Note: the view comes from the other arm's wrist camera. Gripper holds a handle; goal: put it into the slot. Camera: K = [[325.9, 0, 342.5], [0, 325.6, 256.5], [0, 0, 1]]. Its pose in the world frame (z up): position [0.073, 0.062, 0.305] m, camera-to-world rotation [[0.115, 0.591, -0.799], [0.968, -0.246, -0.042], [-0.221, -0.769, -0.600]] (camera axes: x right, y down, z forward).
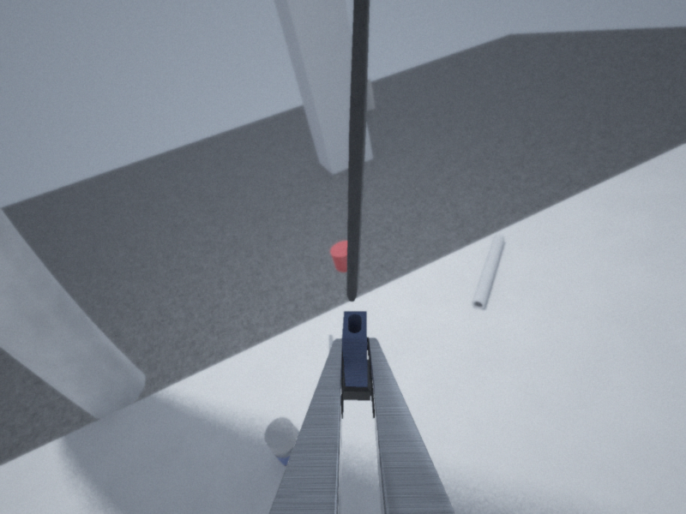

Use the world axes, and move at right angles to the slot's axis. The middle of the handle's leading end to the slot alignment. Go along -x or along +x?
-x

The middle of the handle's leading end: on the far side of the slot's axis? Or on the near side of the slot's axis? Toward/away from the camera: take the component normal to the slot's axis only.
Near side

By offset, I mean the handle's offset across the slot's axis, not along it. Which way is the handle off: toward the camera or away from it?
Toward the camera, 6.9 mm.

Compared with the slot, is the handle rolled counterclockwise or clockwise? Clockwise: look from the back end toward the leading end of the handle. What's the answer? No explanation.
Clockwise

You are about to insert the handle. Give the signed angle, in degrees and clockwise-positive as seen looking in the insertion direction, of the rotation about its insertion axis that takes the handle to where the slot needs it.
-6°

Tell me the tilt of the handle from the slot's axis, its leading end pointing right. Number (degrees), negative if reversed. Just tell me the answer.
-3

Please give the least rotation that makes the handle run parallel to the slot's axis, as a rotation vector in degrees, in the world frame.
[3, -2, 0]

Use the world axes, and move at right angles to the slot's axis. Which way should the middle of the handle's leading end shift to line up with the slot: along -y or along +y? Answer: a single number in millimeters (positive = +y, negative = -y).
1.2

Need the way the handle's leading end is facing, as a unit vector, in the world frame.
[-0.04, -0.22, -0.97]

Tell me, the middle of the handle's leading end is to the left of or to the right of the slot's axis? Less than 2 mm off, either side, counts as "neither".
neither

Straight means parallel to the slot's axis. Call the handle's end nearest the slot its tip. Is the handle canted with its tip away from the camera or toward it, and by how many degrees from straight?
Tip away from the camera, 2°

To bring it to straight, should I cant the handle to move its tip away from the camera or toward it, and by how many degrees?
Tip toward the camera, 2°

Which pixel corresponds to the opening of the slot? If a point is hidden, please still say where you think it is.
(354, 323)

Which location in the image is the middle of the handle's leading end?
(352, 297)

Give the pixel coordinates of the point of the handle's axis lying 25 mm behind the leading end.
(354, 243)

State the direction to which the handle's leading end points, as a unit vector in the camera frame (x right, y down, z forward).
[0.00, 0.78, 0.63]

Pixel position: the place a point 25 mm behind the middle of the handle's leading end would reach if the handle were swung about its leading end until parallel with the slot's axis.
(349, 241)

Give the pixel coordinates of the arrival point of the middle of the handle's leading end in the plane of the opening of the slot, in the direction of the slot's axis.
(354, 336)
